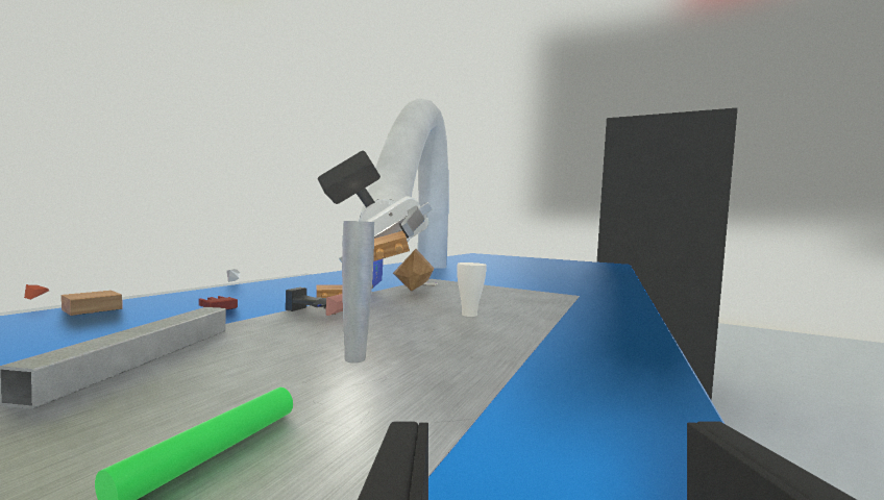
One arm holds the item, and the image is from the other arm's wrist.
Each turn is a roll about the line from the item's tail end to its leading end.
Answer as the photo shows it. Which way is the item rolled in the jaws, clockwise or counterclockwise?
clockwise
